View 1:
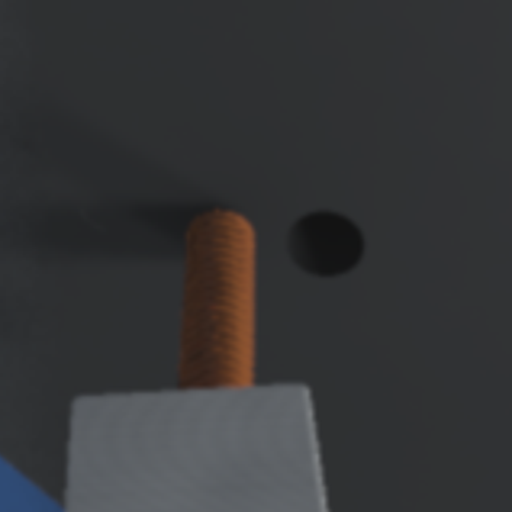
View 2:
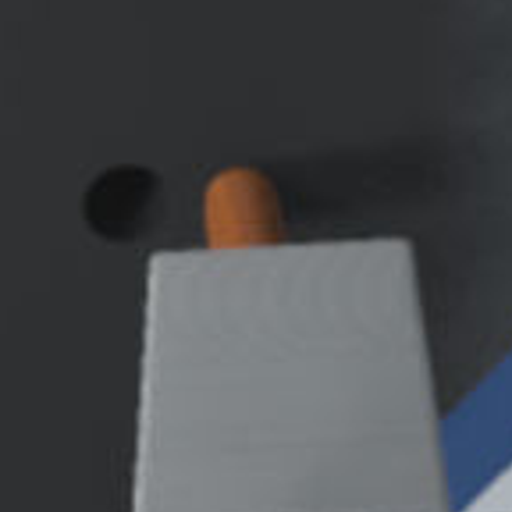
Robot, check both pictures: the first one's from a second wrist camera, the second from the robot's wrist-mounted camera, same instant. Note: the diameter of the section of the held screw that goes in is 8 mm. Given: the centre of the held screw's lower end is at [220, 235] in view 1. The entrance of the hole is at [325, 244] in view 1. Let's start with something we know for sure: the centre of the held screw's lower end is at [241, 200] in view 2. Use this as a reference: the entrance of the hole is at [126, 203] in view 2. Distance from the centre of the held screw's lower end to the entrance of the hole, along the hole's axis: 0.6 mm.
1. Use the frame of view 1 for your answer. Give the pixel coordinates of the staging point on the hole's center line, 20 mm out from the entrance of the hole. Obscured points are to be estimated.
[315, 352]

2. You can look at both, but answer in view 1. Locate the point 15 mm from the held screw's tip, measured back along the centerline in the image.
[217, 322]

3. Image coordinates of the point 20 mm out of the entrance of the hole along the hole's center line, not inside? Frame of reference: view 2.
[146, 305]

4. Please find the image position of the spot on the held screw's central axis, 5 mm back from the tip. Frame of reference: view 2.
[244, 220]

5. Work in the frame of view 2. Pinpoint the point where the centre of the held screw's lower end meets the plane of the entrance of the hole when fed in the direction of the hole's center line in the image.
[240, 197]

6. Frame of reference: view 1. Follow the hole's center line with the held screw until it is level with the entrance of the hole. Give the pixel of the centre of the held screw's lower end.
[220, 233]

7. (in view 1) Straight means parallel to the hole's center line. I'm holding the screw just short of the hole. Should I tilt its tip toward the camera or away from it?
Away from the camera.

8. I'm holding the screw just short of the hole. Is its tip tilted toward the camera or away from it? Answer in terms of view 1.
Toward the camera.

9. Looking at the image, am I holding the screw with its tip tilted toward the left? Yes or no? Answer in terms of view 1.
Yes

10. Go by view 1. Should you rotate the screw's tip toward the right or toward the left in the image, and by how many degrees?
Toward the right, 5.4°

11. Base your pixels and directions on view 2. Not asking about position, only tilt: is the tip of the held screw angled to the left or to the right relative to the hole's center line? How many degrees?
Right, 4.1°

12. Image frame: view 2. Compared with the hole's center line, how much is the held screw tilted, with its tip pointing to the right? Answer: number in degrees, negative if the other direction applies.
4.1

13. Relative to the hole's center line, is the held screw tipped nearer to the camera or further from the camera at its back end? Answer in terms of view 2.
Nearer

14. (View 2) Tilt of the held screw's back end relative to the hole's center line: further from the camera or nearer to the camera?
Nearer
